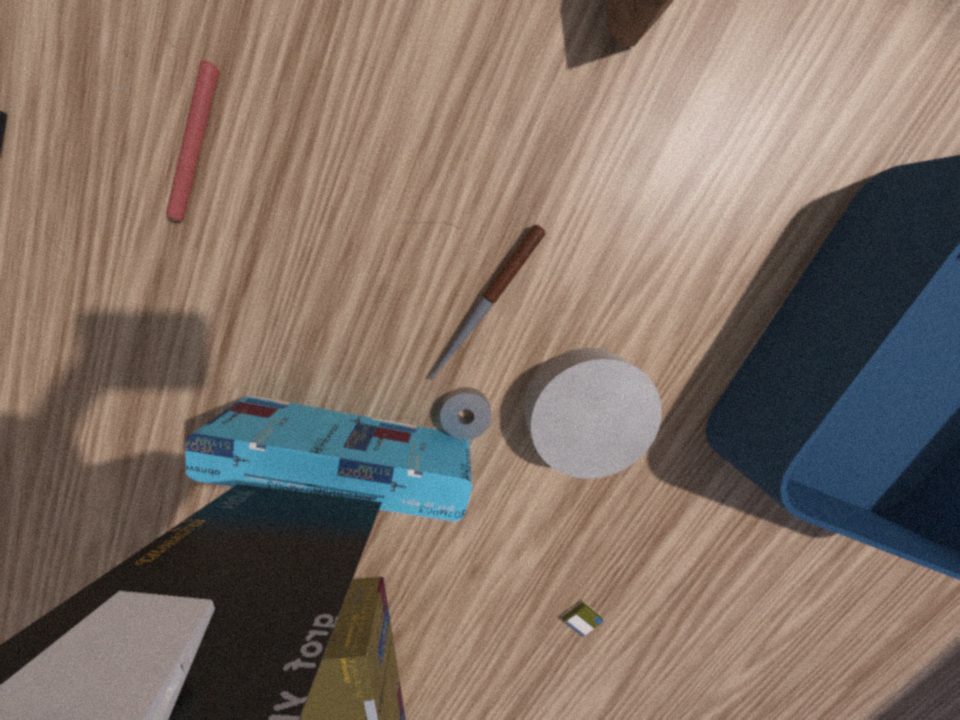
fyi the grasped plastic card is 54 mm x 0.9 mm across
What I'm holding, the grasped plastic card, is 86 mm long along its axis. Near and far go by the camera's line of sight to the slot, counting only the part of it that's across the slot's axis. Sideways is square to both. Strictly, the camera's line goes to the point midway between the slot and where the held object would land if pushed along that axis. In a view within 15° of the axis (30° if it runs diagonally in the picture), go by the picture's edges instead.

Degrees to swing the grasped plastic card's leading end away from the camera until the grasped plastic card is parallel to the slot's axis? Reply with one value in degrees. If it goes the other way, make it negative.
-15
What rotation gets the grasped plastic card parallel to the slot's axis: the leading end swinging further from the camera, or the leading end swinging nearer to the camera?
Nearer
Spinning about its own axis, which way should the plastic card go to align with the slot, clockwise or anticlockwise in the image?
It should go clockwise.
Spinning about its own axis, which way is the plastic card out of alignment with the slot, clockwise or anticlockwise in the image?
It's out anticlockwise.
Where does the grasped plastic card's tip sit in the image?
(310, 494)
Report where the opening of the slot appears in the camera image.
(315, 486)
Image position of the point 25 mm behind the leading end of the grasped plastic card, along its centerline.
(282, 526)
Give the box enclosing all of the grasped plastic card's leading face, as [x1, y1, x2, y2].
[240, 484, 378, 503]
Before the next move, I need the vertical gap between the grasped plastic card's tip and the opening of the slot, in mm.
4.6
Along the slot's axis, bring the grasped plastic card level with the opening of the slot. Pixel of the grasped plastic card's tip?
(315, 486)
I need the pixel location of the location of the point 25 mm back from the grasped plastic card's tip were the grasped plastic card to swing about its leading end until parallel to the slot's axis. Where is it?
(280, 546)
